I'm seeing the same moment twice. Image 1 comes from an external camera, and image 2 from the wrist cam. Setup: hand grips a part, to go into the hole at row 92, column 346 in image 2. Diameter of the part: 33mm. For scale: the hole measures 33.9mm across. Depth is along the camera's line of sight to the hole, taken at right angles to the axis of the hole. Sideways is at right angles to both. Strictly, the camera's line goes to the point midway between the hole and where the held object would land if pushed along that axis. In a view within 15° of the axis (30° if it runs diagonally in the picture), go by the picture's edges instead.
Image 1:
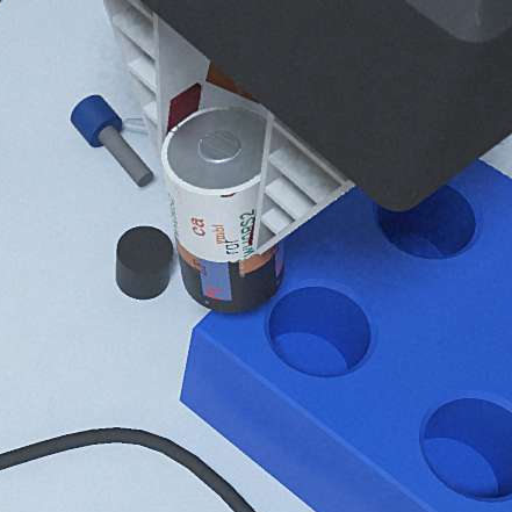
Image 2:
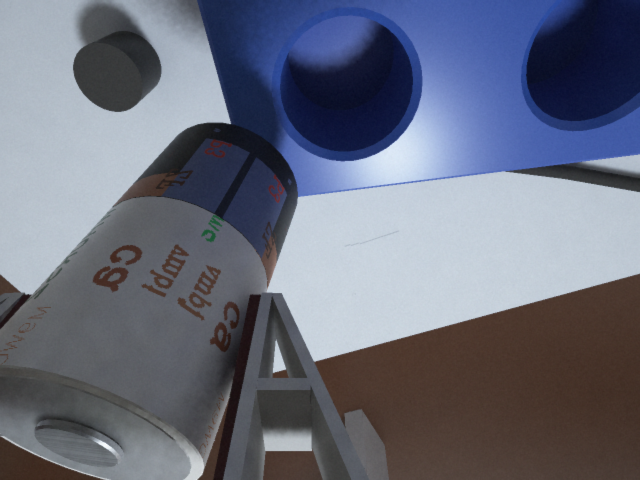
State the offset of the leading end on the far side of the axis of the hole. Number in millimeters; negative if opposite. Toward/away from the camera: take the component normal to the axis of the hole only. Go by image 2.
+21.6

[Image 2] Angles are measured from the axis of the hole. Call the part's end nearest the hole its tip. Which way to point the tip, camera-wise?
Away from the camera.

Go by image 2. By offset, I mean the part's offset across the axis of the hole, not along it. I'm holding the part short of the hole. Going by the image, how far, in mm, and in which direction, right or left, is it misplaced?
24.7 mm, left

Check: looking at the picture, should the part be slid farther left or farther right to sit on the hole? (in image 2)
Farther right

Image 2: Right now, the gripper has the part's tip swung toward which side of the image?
Right

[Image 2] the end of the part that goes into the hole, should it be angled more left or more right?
left
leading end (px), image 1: (232, 271)
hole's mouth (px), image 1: (320, 326)
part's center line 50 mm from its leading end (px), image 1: (222, 173)
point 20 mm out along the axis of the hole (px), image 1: (332, 297)
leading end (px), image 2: (231, 185)
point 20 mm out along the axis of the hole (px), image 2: (351, 120)
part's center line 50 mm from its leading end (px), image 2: (125, 366)
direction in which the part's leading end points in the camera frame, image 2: [0.17, -0.65, 0.74]
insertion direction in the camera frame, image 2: [0.00, -0.59, 0.81]
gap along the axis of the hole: 17.9 mm
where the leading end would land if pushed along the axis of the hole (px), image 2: (242, 154)
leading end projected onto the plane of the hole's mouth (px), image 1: (226, 298)

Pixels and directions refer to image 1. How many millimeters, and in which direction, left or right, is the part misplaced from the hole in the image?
32.8 mm, left

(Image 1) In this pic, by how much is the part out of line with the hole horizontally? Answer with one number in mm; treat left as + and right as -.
+32.8 mm

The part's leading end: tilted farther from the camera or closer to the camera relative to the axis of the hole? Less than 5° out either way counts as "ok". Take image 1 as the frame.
ok

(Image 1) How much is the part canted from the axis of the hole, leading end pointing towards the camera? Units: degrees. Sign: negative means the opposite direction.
+1
